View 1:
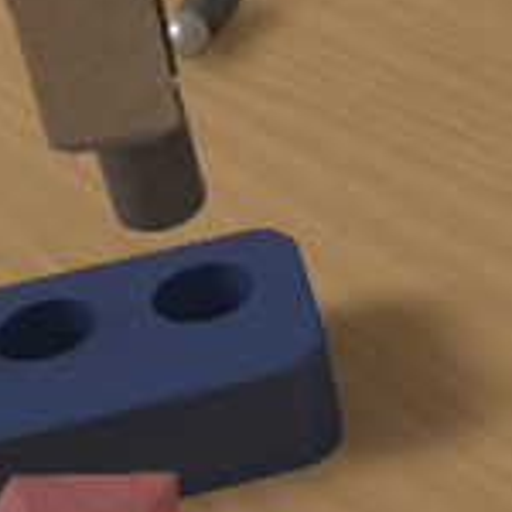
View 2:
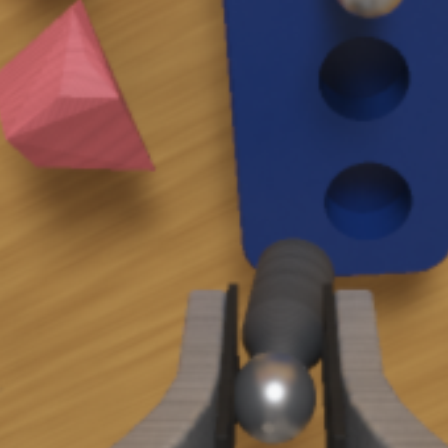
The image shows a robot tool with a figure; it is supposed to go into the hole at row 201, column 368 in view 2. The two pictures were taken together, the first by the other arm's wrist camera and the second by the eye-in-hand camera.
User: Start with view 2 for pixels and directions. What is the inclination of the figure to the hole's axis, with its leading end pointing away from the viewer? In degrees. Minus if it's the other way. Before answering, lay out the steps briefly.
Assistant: Leading end at [295, 271]
30 mm back along its center line: [272, 404]
If it were straight, that would be at [299, 406]
The difference has a component of 3.4 px toward the viewer
At about 6.35 px/mm, that's 3.4 / 6.35 = 0.5 mm
Its rear end leans asin(0.5 / 30) = 1° that way, so its leading end points away from the viewer
=> 1
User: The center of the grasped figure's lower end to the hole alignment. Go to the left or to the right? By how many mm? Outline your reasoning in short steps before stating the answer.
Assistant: Leading end at [295, 271], hole at [368, 201]
Gap along the axis ≈ 23.7 mm
Pushed straight in, it lands at [293, 195]
Its miss has a component of 73.5 px to the left
Scale that way ≈ 5.45 px/mm
Offset = 73.5 / 5.45 = 13.5 mm
=> Right, 13.5 mm
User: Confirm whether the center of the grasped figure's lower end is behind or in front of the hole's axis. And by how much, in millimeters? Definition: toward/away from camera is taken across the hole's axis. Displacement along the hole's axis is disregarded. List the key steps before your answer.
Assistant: View 2: leading end at [295, 271], hole at [368, 201]
View 1: leading end at [161, 205], hole at [203, 291]
Let g be the gap along the axis, d the offset away from view 2's camera, and s the offset to the right in view 2
s ≈ -13.5 mm
In view 2 it looks 8.9 mm out along the axis: 0.51 g + 0.86 d + 0.06 s = 8.9
In view 1 it looks 12.7 mm out along the axis: 0.84 g + 0.01 d + 0.54 s = 12.7
Solving: g = 23.8 mm, d = -2.8 mm
=> In front, 2.8 mm
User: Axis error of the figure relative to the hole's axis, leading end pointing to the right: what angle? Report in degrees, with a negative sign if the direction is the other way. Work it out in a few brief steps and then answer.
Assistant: Leading end at [295, 271]
30 mm back along its center line: [272, 404]
If it were straight, that would be at [299, 406]
The difference has a component of 26.2 px to the left
At about 7.64 px/mm, that's 26.2 / 7.64 = 3.4 mm
Its rear end leans asin(3.4 / 30) = 7° that way, so its leading end points to the right
=> 7
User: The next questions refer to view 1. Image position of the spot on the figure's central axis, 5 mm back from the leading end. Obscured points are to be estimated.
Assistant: [152, 175]
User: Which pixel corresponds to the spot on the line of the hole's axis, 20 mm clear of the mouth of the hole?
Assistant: [175, 179]
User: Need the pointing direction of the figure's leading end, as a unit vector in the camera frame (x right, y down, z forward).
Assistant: [0.12, 0.76, 0.64]
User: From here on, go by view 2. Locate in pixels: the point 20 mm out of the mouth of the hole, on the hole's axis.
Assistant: [378, 265]
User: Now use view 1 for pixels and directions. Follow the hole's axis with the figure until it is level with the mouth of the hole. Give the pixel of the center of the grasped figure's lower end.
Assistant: [198, 345]
